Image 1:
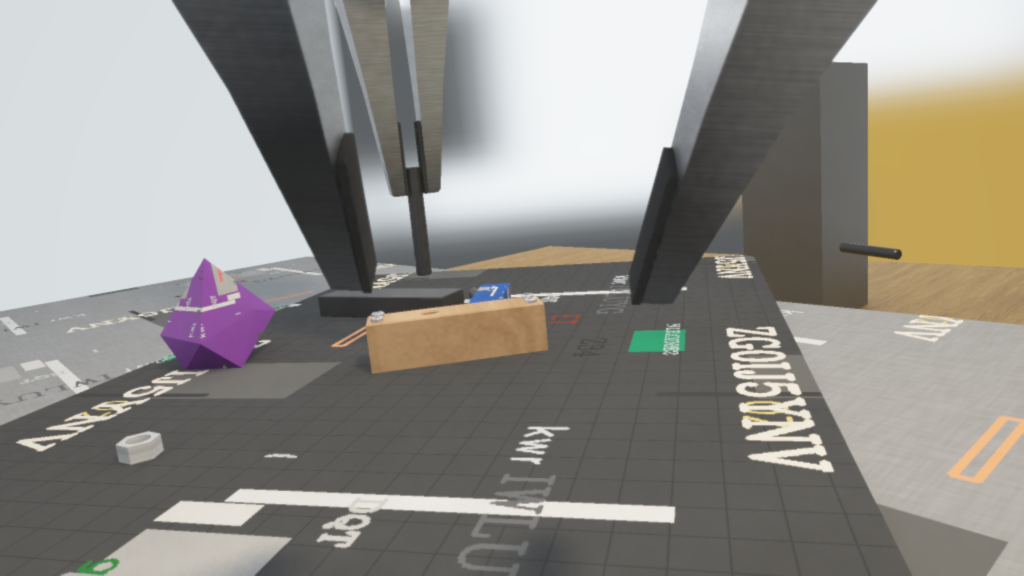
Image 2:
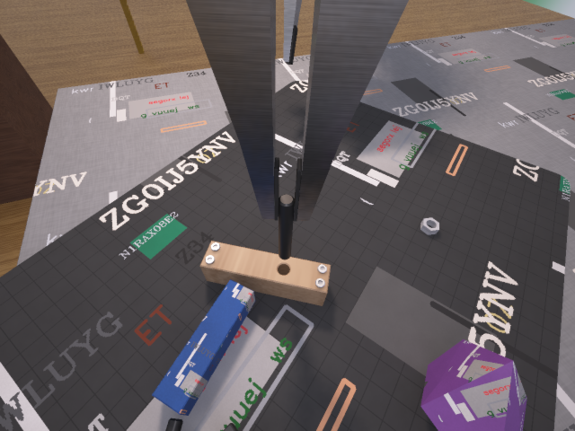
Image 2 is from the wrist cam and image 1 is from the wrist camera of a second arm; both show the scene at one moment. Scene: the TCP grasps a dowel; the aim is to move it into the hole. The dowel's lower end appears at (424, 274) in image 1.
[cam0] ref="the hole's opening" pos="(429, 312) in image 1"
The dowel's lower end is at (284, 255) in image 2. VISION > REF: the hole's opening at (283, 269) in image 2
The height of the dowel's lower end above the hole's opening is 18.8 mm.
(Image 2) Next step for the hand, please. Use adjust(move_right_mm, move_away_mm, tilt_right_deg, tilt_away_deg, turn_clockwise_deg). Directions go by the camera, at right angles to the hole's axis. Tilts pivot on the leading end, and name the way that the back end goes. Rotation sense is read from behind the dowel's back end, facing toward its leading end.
adjust(-0.2, 0.1, 0, 0, 0)
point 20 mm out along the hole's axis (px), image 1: (424, 272)
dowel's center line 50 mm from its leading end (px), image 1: (412, 171)
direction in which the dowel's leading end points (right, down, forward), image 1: [0.09, 0.98, 0.18]
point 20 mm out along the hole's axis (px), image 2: (284, 253)
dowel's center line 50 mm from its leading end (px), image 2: (286, 201)
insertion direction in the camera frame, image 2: [-0.03, 0.62, 0.79]
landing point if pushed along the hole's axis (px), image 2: (284, 269)
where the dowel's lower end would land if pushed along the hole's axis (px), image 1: (428, 312)
